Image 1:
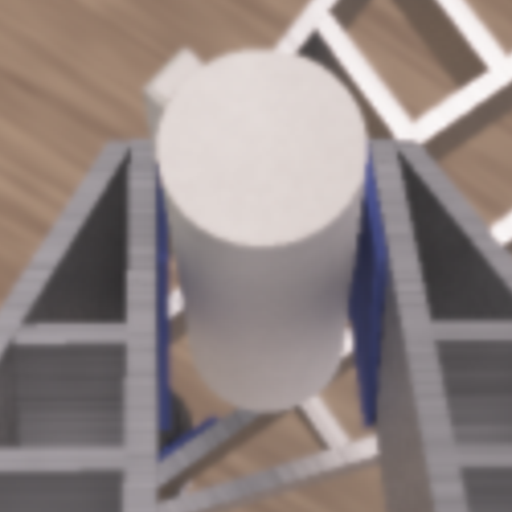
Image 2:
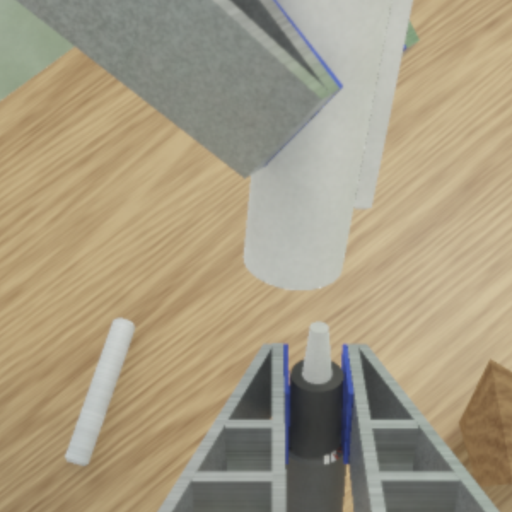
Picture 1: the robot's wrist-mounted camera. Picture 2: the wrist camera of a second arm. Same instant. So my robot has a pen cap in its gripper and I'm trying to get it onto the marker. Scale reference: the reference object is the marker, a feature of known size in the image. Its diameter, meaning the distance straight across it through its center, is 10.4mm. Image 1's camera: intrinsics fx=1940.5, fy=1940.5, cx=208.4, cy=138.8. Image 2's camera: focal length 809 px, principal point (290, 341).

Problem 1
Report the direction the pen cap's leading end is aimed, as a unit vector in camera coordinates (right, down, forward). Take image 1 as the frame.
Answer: [0.03, 0.36, 0.93]

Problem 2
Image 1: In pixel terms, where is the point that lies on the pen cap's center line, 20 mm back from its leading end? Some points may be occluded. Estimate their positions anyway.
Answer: (264, 269)

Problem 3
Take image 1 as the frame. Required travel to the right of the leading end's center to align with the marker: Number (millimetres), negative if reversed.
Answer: -12.3

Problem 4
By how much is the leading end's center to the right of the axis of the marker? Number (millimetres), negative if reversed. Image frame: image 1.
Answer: 12.3

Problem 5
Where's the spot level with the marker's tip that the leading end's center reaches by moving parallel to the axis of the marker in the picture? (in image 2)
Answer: (290, 371)

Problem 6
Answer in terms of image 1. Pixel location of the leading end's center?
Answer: (266, 336)

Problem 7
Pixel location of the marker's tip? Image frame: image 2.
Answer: (319, 327)

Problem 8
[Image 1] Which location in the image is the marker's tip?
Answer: (132, 397)

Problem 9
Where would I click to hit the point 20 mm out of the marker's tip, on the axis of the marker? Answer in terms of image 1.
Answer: (129, 362)

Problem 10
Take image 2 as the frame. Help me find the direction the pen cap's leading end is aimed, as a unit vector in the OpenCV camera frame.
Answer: [-0.11, 0.78, 0.61]

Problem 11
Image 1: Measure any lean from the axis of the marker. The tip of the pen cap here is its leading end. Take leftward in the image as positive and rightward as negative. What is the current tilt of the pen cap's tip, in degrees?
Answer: -3.3°

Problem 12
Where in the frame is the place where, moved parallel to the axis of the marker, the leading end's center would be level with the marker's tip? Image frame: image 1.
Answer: (256, 373)

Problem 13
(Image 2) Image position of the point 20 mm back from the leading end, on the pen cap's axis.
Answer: (311, 130)

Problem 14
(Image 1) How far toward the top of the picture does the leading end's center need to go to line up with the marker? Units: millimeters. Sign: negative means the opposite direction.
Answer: -2.4

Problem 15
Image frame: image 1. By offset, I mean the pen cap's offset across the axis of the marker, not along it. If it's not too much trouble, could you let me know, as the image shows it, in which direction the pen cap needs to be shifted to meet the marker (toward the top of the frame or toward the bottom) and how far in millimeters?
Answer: Toward the bottom of the frame, 2.4 mm

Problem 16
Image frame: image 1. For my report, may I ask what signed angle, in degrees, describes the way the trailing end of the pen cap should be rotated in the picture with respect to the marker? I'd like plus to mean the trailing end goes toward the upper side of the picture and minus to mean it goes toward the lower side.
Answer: -4.7°

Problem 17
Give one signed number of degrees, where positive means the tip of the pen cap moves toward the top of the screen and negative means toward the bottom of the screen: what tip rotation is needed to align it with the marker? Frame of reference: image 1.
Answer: 4.7

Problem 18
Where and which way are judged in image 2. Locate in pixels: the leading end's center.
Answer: (292, 263)
